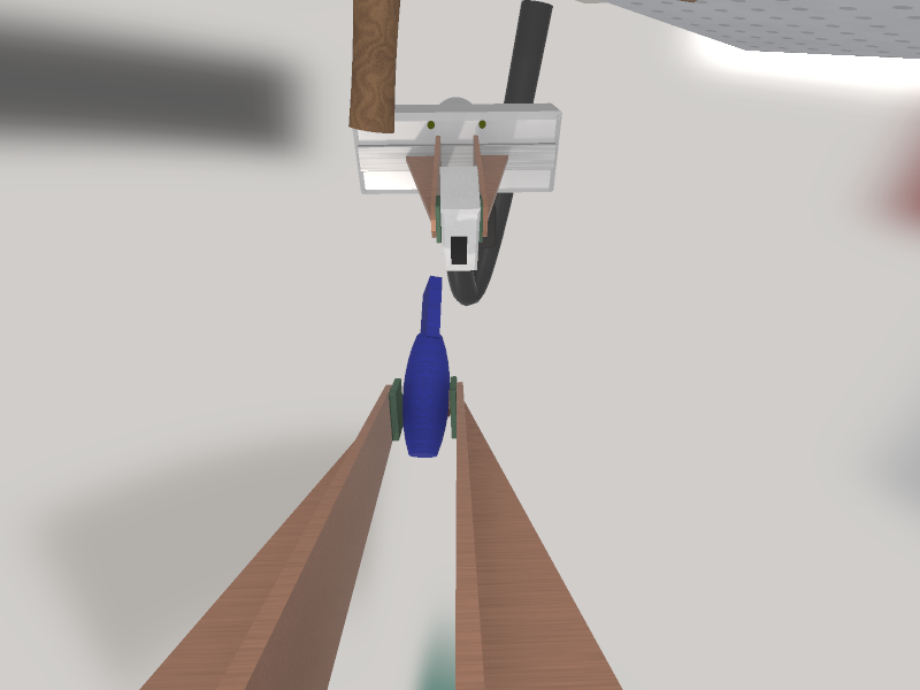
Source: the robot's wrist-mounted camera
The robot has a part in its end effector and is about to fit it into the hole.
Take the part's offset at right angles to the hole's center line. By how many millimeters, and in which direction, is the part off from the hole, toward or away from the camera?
7.9 mm toward the camera
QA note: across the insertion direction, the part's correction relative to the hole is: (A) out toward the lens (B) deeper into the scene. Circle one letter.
B
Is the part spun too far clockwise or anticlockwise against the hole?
clockwise
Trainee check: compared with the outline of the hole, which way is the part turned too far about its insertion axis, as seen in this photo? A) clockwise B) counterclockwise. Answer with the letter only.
A
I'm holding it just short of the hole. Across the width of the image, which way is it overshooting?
To the left.
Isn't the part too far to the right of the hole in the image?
No
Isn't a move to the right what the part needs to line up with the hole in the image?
Yes
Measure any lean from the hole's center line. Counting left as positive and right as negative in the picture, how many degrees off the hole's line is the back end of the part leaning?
3°
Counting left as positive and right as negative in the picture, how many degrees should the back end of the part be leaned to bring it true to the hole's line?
-3°
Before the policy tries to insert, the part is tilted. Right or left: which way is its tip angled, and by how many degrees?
Right, 3 degrees
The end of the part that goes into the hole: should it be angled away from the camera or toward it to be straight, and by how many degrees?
Away from the camera, 9°
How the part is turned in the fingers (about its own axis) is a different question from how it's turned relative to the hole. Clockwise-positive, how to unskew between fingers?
-15°
